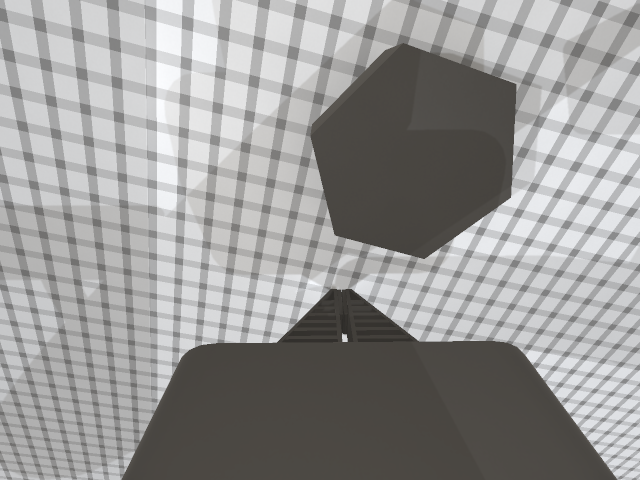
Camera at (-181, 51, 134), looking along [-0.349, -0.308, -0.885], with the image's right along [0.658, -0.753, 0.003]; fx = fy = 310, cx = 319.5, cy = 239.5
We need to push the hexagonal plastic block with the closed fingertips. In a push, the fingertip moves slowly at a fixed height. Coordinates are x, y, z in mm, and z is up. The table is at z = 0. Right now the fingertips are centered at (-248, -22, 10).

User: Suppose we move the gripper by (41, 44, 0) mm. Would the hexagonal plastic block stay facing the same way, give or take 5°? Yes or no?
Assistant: No
